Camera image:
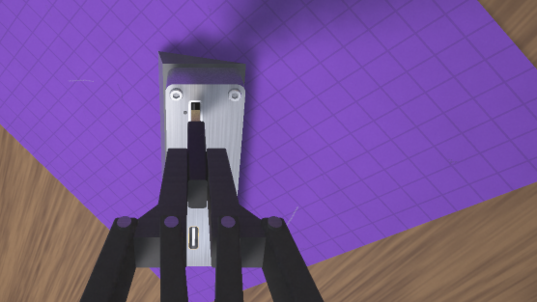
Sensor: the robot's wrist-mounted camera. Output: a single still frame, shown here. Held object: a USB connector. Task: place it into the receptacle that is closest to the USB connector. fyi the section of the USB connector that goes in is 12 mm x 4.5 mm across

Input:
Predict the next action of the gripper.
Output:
It's lined up and straight, so guide it straight in.
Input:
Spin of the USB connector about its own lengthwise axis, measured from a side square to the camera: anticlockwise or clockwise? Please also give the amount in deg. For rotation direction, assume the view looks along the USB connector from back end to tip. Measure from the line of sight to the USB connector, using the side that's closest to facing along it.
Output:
2° clockwise
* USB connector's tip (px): (195, 119)
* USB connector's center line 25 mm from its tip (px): (196, 151)
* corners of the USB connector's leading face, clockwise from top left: (191, 109), (200, 109), (199, 129), (190, 129)
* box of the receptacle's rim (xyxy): [190, 102, 200, 122]
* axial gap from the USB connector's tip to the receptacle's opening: 7 mm
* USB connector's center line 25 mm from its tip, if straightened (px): (196, 151)
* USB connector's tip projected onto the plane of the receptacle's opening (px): (195, 112)
